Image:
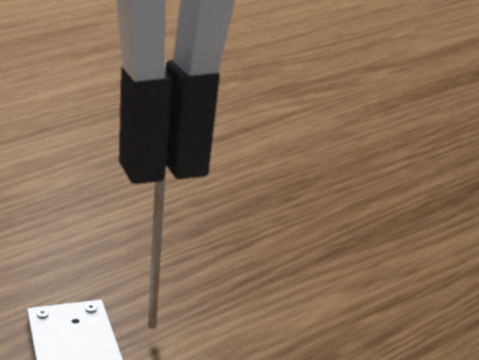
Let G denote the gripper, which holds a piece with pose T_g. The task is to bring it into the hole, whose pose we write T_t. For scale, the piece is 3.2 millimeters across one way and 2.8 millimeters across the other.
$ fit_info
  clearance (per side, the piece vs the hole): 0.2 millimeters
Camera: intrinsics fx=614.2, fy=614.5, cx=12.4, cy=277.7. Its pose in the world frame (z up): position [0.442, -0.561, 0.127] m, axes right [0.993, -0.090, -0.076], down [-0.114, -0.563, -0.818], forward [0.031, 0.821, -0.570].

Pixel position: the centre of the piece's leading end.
(152,326)
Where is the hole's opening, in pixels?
(75,321)
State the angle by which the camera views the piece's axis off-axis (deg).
52°
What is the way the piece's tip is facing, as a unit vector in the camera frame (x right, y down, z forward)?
[0.08, 0.83, 0.55]
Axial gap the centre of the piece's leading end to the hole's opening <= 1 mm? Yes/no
yes
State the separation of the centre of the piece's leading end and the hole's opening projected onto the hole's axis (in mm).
0.2 mm
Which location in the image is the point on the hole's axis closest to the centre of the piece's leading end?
(75,320)
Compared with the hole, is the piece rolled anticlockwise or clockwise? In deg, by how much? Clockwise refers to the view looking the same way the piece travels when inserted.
Hard to tell from this view: somewhere between 33° clockwise and 17° anticlockwise. I'd look again from closer, or from another side.
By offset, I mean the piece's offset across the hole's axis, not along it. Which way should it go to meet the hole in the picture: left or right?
Left
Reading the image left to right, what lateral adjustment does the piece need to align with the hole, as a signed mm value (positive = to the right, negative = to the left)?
-27.7 mm
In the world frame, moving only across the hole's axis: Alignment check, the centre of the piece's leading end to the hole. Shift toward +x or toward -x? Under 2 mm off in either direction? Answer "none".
-x
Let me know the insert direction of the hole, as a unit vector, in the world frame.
[0.00, 0.00, -1.00]
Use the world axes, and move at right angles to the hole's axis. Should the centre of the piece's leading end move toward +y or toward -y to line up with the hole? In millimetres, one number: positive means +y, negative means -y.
8.5
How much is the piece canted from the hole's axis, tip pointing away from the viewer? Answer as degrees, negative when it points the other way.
-2
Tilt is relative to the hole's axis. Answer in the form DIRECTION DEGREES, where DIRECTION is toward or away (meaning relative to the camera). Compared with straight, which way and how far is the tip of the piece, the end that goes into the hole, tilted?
toward 2
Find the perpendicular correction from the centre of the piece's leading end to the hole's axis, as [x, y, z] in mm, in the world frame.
[-26.4, 8.5, 0.0]
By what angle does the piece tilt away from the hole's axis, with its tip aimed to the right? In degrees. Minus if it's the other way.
1
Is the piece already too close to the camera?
Yes
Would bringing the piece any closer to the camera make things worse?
Yes
